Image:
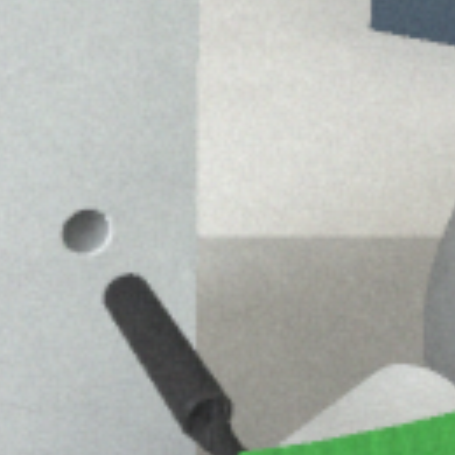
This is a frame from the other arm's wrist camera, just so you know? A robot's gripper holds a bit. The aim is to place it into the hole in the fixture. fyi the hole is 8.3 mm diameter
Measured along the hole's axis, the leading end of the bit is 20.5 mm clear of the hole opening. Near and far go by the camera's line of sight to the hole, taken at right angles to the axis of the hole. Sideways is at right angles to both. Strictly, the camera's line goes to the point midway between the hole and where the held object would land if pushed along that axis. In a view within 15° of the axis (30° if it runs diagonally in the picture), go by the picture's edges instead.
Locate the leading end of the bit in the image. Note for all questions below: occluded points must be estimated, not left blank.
(125, 293)
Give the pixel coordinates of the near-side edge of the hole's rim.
(74, 215)
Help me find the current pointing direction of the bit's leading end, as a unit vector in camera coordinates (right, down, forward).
[-0.20, -0.36, 0.91]
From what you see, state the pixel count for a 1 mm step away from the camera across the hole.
5.1
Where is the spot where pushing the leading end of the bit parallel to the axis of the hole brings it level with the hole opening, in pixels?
(86, 234)
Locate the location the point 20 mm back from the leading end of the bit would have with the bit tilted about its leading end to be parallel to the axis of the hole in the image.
(169, 360)
